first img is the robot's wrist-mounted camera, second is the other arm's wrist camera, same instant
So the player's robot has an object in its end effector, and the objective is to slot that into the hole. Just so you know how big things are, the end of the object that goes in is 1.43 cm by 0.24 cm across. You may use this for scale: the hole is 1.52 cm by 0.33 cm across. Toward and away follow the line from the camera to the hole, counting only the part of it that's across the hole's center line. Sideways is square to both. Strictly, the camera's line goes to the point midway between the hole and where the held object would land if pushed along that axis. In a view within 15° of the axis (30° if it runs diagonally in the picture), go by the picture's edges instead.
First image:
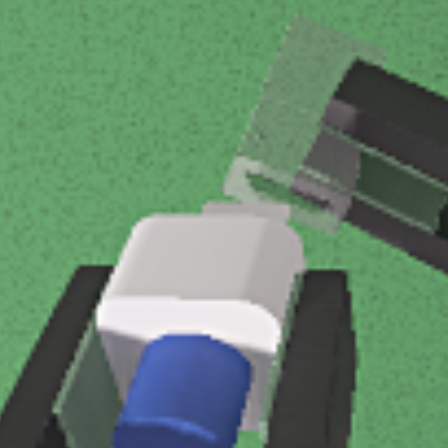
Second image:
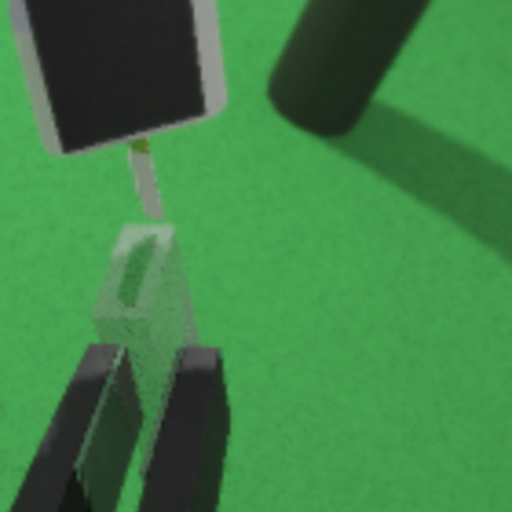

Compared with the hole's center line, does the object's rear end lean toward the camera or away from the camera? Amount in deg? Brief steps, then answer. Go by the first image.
If it were straight, the object would be seen about 39° from end-on
It's seen about 39° from end-on
Its rear end leans 39 - 39 = 0°
Final answer: 0°

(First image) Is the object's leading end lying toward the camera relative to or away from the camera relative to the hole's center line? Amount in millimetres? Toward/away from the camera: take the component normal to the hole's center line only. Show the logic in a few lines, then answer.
The first image: leading end at (248, 208), hole at (286, 195)
The second image: leading end at (146, 195), hole at (134, 268)
Let g be the gap along the axis, d the offset away from the first image's camera, and s the offset to the right in the first image
s ≈ -5.2 mm
In the first image it looks 3.7 mm out along the axis: 0.62 g + 0.79 d + 0.02 s = 3.7
In the second image it looks 4.6 mm across the axis (right is positive): -0.94 d - 0.34 s = 4.6
Solving: g = 10.0 mm, d = -3.0 mm
Final answer: toward, 3.0 mm

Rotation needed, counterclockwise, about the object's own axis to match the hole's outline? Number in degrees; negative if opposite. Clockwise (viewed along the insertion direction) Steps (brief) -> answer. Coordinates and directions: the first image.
Across its leading end, its midline runs from (209, 208) to (289, 209)
Matched to the hole, that would run from (210, 194) to (287, 223)
So it's rolled about 26° counterclockwise
Final answer: -26

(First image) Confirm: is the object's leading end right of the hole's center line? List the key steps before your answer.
Leading end at (248, 208), hole at (286, 195)
Gap along the axis ≈ 10.0 mm
Pushed straight in, it lands at (261, 173)
Its miss has a component of 30.5 px left
Scale that way ≈ 5.93 px/mm
Offset = 30.5 / 5.93 = 5.1 mm
Final answer: no
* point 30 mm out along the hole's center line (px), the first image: (250, 316)
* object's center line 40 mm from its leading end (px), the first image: (188, 391)
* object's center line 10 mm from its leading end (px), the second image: (135, 140)
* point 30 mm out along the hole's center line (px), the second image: (93, 101)
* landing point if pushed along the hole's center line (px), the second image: (158, 245)
